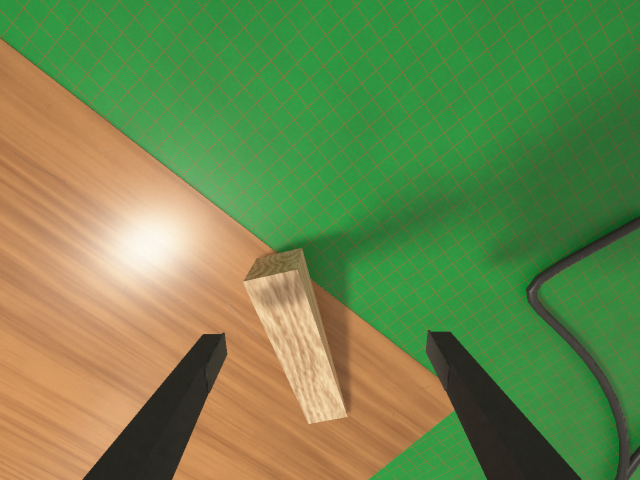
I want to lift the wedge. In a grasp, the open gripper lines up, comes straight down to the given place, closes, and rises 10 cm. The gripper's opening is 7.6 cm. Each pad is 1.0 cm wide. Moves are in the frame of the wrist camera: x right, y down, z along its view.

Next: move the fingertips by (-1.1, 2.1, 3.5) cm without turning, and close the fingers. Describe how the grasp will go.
The fingers miss it, and close on air.

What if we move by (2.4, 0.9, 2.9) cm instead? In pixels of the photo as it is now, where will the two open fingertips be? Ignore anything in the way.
(296, 340) and (456, 339)

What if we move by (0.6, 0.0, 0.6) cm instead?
(245, 338) and (435, 336)

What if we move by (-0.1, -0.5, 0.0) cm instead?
(223, 330) and (423, 328)

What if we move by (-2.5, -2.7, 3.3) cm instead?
(195, 264) and (351, 262)

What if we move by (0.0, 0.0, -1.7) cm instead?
(210, 360) and (444, 358)
